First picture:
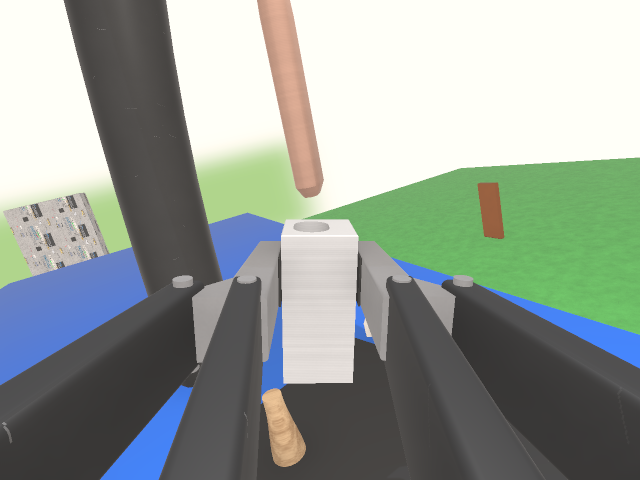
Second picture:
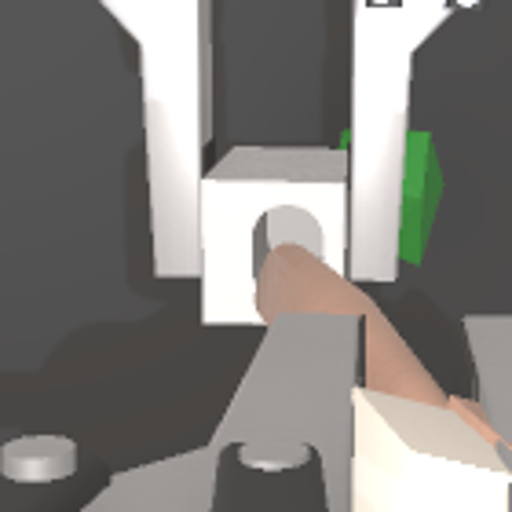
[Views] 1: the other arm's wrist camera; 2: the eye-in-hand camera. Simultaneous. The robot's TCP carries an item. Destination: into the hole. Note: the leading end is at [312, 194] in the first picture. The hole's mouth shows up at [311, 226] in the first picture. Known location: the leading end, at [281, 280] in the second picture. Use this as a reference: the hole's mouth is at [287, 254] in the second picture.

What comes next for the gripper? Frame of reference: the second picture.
Tilt the item's tail end 12 degrees left and 4 degrees down in the image, pivoting on its leading end. Twist it 16 degrees counterclockwise, as seen from its tail end. Shift the item 2.4 mm up in the image. Then guide it straight in.
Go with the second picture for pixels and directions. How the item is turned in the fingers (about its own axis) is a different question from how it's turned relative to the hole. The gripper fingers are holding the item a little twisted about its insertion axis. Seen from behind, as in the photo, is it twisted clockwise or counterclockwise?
Clockwise
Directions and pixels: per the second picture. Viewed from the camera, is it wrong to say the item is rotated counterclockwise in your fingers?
Yes
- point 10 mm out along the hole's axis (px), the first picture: [311, 199]
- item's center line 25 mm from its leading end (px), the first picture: [298, 123]
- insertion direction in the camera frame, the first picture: [-0.01, 0.97, 0.25]
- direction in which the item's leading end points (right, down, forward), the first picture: [0.19, 0.93, 0.32]
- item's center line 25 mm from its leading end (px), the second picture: [303, 302]
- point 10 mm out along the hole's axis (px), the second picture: [284, 265]
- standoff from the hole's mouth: 11.3 mm
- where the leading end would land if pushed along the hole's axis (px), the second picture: [286, 267]
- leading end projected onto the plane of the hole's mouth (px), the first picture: [312, 225]
